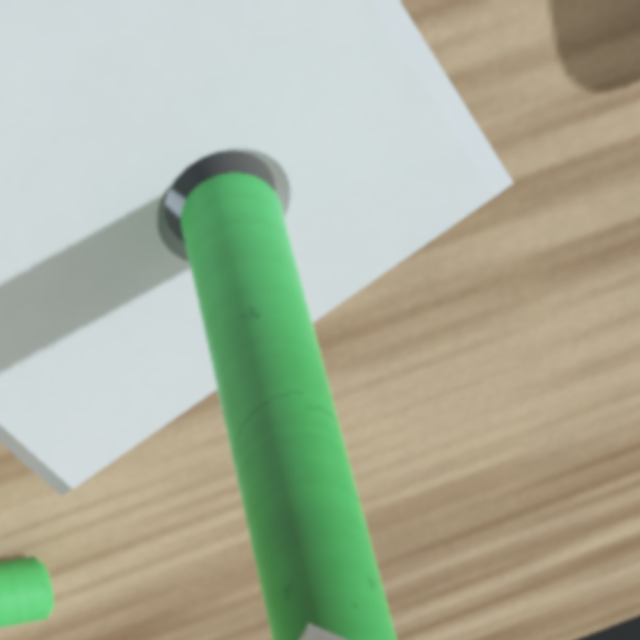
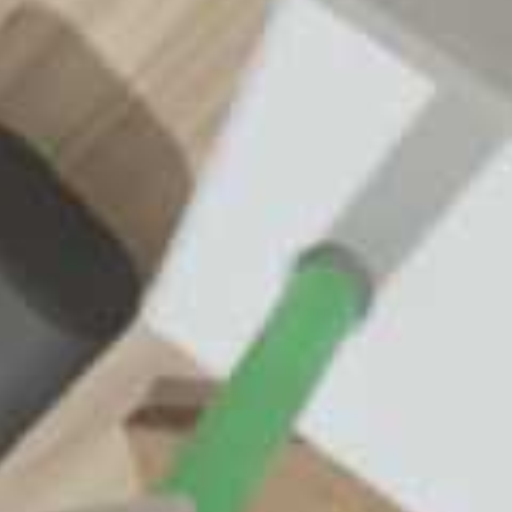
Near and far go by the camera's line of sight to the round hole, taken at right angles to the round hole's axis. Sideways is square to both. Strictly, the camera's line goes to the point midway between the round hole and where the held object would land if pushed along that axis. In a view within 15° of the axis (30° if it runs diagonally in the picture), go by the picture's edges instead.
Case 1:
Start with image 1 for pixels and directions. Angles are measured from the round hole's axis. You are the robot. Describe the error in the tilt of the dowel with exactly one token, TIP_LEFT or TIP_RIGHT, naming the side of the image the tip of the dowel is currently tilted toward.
TIP_RIGHT
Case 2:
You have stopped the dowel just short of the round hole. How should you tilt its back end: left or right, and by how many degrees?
Right, 9°
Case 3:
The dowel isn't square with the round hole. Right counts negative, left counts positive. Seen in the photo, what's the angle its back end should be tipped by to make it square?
-9°
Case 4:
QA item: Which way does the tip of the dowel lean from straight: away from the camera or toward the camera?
The tip leans 8° away from the camera.
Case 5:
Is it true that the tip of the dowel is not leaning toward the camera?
Yes
